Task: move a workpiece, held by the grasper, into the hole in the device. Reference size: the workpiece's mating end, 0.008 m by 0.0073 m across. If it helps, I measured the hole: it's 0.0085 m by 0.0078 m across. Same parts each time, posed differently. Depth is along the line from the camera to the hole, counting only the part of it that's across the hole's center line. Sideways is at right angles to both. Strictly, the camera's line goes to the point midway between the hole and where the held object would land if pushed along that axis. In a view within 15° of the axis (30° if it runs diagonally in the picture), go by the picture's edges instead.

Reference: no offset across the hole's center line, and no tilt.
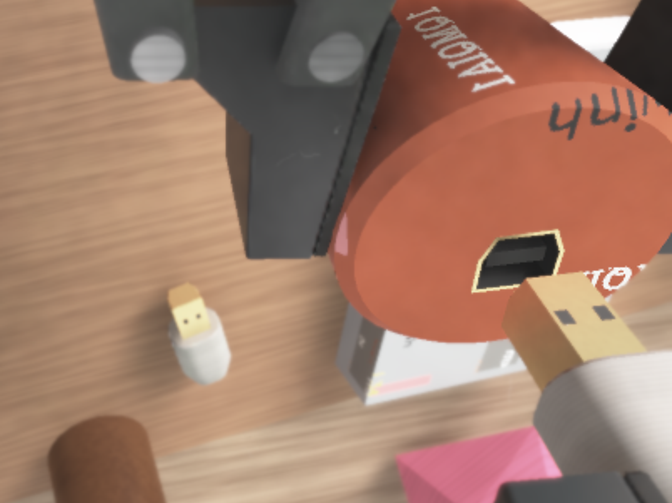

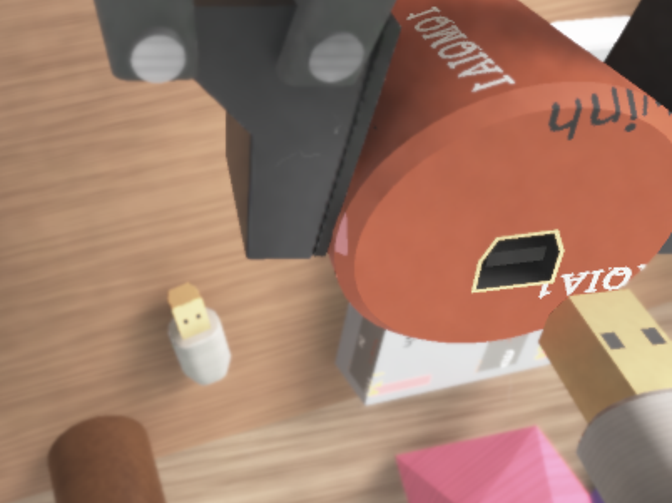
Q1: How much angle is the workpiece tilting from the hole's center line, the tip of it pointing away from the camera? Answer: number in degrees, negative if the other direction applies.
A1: -3

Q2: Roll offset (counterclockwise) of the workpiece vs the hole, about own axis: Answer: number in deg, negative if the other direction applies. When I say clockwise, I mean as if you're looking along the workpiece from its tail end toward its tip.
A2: 0

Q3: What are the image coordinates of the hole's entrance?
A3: [519, 261]

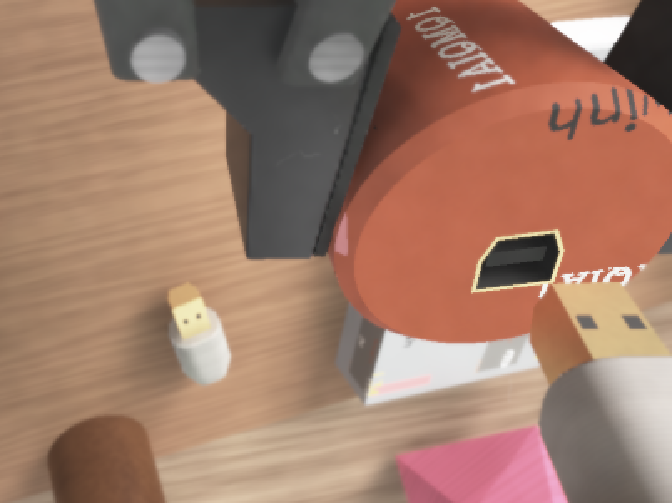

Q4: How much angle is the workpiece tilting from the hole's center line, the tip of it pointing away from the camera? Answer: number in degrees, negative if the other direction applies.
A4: 12

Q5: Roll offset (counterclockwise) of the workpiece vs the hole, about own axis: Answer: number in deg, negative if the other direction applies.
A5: 2

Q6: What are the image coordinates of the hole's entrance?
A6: [519, 261]

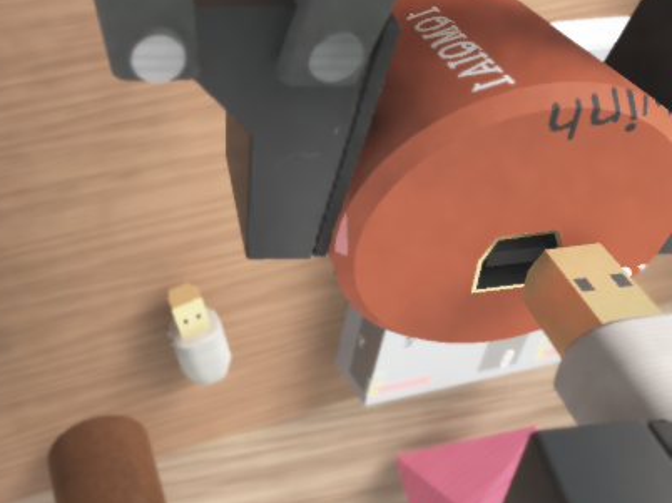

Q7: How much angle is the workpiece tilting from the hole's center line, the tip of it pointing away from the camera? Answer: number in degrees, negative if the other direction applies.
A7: 0

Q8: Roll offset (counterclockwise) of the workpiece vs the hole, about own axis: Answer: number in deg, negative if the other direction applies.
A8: 0

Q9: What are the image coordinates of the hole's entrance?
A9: [519, 261]

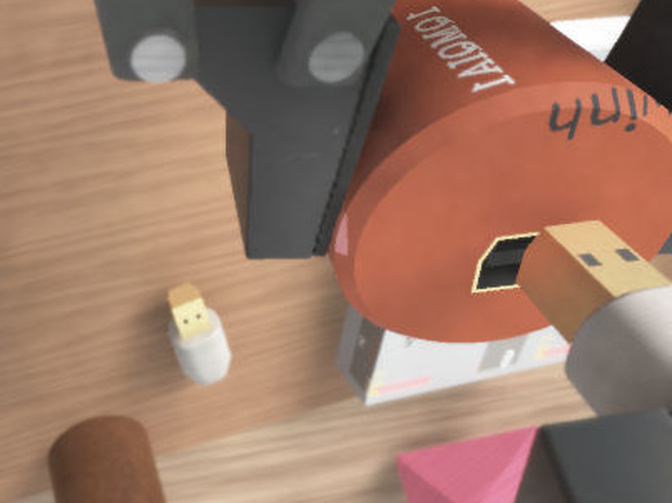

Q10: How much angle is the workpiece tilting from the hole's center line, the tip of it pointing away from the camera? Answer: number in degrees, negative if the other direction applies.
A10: 0

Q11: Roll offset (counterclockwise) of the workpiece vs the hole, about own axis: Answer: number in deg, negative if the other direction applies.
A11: -4

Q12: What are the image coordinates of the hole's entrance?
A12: [519, 261]

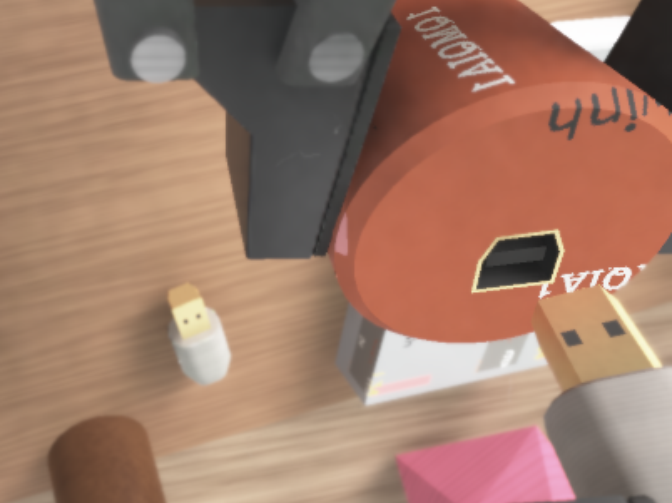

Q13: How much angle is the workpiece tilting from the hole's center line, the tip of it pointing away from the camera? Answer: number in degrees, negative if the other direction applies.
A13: 6

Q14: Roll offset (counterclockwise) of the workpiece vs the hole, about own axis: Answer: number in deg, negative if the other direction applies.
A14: 21

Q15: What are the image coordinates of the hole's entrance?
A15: [519, 261]

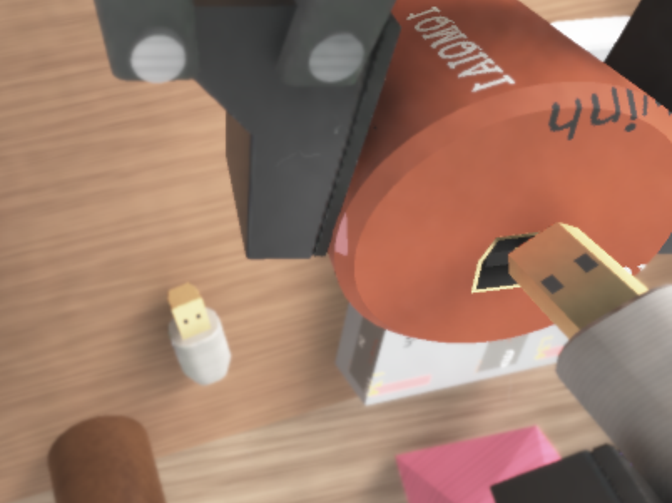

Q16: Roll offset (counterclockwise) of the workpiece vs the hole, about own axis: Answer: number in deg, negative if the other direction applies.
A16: 35

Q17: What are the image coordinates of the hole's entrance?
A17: [519, 261]

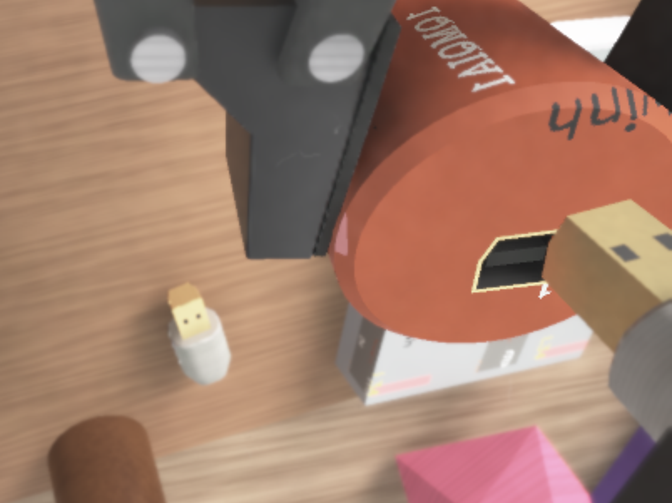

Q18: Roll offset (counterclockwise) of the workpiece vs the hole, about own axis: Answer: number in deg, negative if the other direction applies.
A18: 4

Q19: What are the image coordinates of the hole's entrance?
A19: [519, 261]
